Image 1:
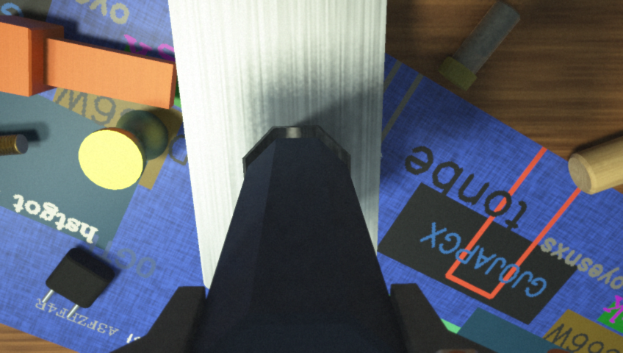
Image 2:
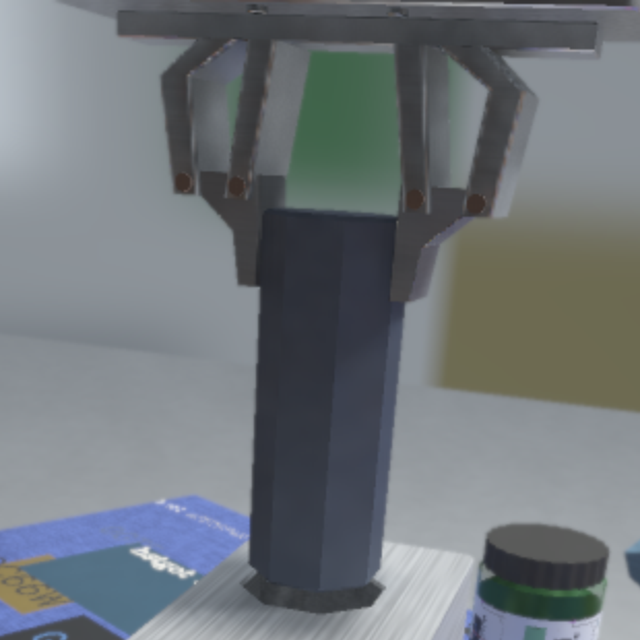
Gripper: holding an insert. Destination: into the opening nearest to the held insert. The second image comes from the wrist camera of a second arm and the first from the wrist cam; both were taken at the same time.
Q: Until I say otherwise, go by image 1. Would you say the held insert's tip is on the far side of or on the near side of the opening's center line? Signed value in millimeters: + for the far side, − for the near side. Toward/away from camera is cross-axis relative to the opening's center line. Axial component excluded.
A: 0.7
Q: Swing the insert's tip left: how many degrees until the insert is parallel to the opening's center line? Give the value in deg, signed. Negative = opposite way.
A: 0
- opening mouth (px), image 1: (297, 177)
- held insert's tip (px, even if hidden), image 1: (297, 184)
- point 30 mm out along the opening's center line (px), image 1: (297, 211)
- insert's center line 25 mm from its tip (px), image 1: (298, 212)
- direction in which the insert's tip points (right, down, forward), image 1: [-0.03, -0.35, 0.93]
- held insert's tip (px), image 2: (314, 569)
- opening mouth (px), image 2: (313, 585)
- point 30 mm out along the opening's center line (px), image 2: (319, 488)
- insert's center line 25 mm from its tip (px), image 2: (319, 488)
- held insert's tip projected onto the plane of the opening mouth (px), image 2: (313, 584)
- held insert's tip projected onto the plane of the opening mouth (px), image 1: (297, 179)
